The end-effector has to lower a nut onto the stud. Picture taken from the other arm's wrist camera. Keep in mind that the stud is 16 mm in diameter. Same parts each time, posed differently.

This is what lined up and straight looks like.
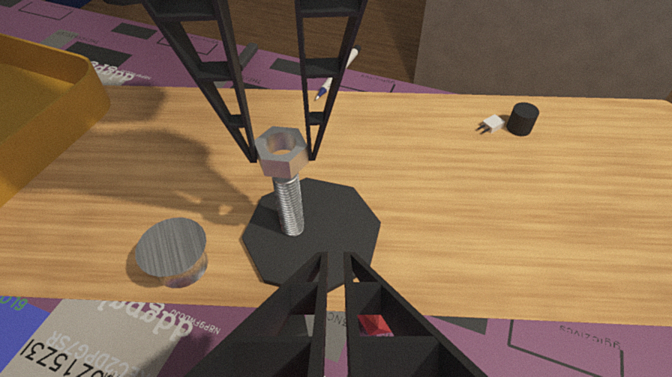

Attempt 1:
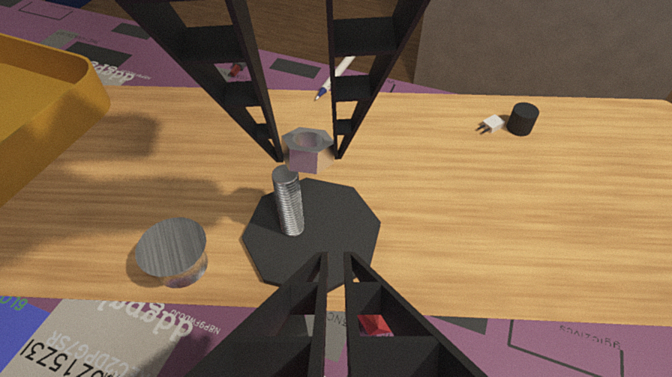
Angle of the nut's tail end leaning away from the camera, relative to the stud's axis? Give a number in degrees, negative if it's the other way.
14

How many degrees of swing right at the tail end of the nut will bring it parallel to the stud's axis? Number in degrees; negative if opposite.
-7

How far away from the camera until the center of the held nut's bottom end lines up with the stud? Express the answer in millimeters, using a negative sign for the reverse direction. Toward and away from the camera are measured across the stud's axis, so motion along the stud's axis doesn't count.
2.2

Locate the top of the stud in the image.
[284, 173]

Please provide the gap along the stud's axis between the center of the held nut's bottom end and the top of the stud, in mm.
11.0

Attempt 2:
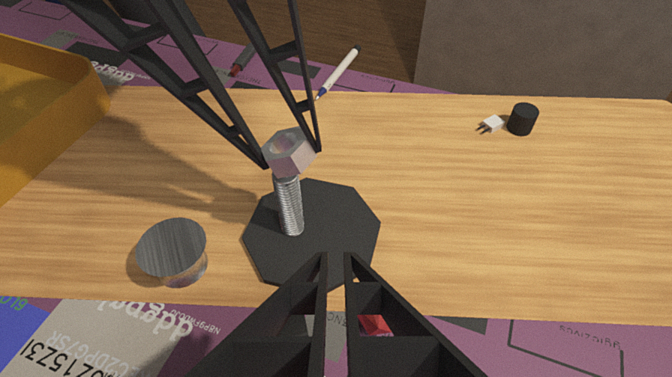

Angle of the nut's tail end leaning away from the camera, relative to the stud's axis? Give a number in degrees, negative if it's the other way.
11

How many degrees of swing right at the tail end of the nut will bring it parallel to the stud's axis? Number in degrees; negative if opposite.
19

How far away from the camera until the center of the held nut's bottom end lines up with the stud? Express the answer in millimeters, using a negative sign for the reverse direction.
-0.4

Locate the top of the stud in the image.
[284, 173]

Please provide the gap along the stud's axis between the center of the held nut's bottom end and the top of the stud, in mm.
9.1

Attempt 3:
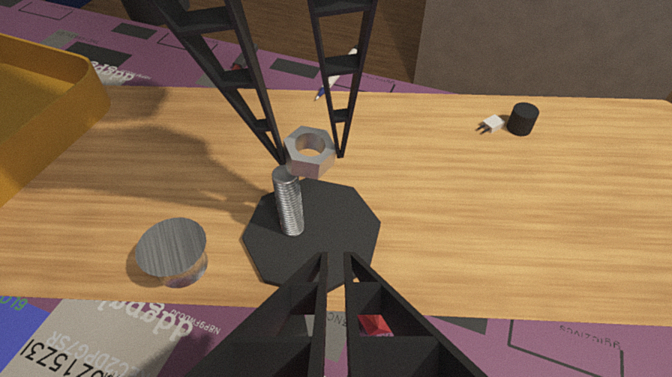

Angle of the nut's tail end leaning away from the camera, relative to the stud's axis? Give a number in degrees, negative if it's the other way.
-4

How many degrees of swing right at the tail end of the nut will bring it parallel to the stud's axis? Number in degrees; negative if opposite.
-6

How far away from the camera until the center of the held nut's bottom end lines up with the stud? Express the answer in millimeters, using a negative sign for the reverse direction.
-1.3

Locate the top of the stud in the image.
[284, 173]

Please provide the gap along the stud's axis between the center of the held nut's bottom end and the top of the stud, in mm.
7.5

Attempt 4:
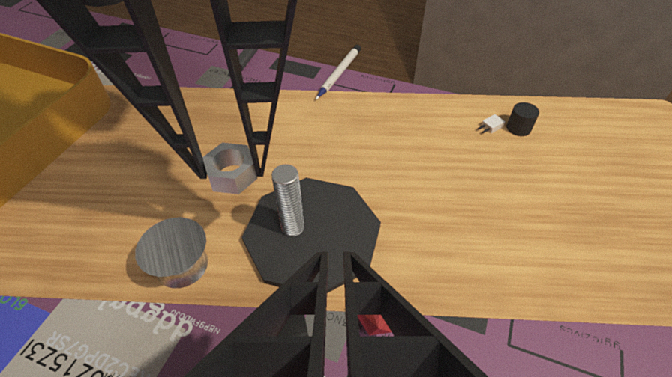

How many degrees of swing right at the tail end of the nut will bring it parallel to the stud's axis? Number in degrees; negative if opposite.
-1

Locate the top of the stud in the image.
[284, 173]

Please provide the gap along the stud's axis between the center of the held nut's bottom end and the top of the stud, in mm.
0.4

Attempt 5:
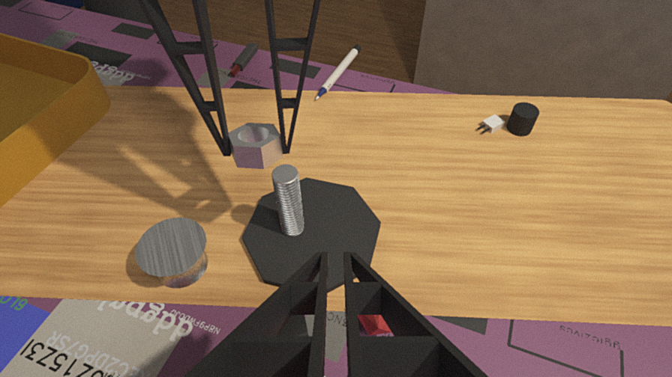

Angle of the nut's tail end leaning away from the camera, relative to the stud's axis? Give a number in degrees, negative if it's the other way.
14

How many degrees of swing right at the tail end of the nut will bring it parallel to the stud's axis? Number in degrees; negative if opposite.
-2

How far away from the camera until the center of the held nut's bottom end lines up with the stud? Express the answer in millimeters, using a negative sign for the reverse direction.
-3.1

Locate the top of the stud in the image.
[284, 173]

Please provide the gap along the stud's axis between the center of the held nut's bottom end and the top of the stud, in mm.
14.5
